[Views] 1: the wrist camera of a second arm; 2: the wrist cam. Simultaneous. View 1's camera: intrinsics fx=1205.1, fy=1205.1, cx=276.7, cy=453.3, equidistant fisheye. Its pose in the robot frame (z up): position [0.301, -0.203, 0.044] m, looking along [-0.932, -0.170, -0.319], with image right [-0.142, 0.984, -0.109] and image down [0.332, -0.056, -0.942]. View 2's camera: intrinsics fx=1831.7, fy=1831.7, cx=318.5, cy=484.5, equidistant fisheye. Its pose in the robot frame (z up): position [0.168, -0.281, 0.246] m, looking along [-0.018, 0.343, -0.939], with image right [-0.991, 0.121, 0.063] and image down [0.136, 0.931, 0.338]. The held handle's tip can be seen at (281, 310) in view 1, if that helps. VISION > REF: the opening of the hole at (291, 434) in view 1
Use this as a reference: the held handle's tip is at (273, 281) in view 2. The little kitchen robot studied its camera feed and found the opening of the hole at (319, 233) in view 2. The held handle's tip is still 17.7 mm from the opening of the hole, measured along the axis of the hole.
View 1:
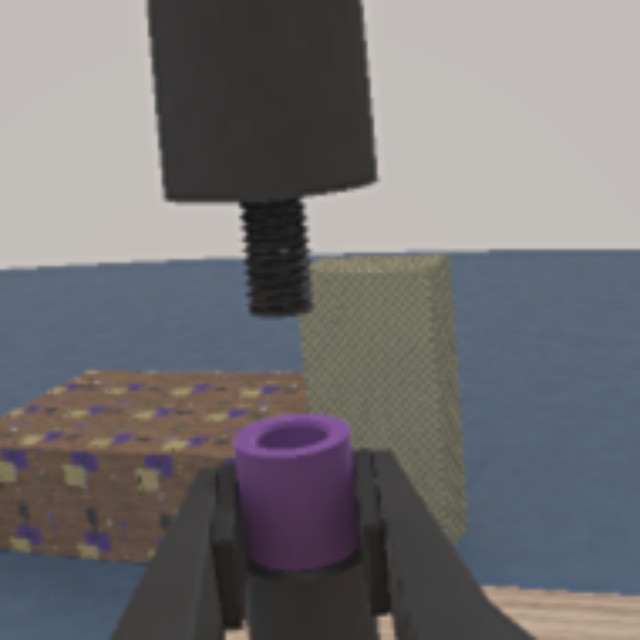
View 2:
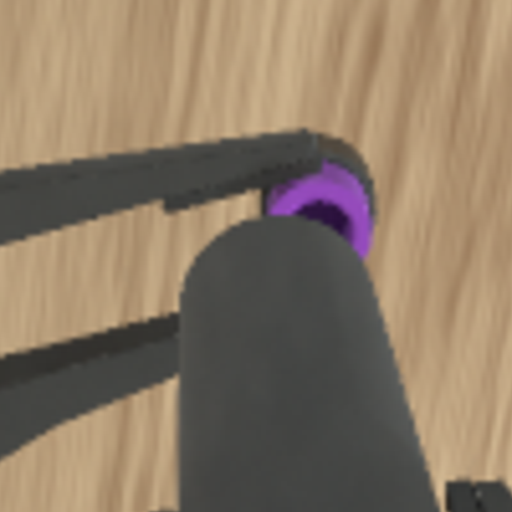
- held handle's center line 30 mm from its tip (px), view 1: (258, 49)
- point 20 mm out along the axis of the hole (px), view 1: (273, 279)
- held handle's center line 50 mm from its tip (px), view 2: (291, 404)
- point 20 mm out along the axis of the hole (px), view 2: (321, 267)
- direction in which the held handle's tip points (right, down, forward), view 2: [-0.06, -0.36, 0.93]
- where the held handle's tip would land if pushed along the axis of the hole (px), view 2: (274, 250)
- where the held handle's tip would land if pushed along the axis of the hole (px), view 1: (297, 453)
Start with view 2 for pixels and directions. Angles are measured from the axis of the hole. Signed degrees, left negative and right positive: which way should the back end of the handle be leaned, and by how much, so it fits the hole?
-2.6°
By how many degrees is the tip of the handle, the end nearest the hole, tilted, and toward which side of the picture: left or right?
2.6° to the left
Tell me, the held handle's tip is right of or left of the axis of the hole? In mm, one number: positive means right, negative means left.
-6
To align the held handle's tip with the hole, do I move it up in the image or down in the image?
up
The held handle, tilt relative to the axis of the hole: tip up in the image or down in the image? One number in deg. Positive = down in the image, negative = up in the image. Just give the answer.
-0.8
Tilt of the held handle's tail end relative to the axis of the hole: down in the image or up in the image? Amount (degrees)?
down, 0.8°
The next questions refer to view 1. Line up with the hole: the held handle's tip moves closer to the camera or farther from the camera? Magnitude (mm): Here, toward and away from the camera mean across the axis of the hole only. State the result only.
farther, 7 mm
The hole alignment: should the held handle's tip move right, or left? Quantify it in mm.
left, 1 mm
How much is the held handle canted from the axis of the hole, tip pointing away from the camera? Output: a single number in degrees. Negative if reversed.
-2.2
